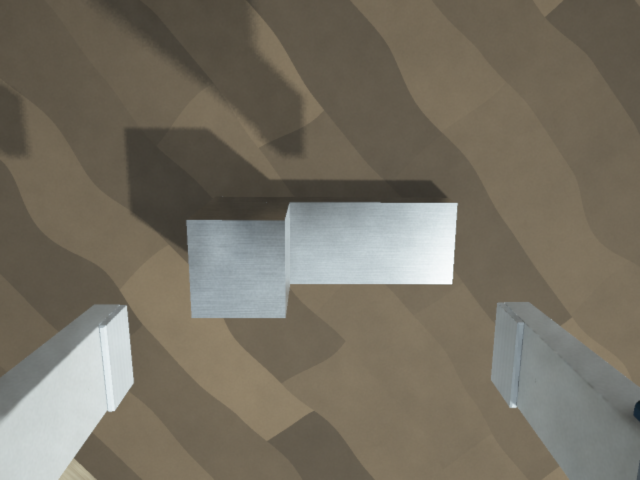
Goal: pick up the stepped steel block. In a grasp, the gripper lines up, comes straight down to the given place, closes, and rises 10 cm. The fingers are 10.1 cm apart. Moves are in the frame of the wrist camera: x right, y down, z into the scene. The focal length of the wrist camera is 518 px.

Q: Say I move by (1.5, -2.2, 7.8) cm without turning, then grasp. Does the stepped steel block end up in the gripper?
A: No
